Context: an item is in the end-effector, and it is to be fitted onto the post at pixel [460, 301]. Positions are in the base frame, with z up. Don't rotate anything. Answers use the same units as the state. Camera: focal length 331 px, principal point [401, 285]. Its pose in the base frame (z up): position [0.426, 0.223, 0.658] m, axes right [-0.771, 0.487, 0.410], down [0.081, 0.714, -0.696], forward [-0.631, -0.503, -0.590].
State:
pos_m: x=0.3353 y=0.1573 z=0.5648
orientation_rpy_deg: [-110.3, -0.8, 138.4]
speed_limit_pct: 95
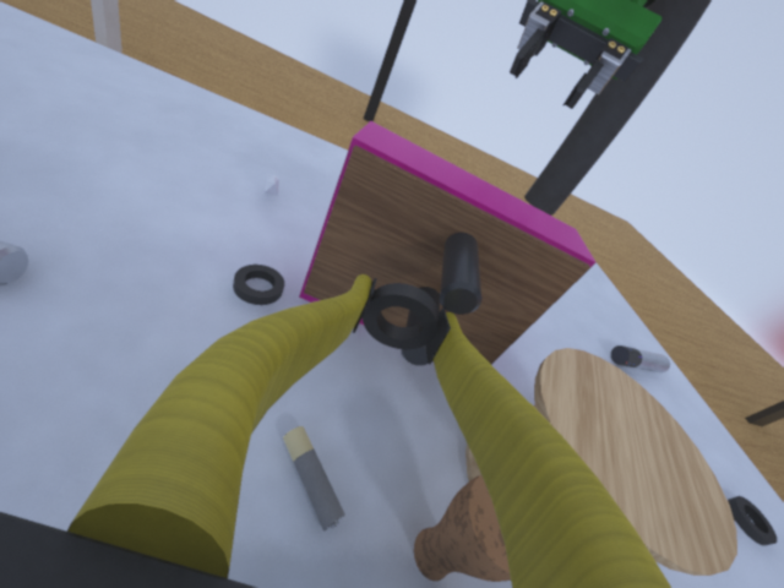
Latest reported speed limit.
95%
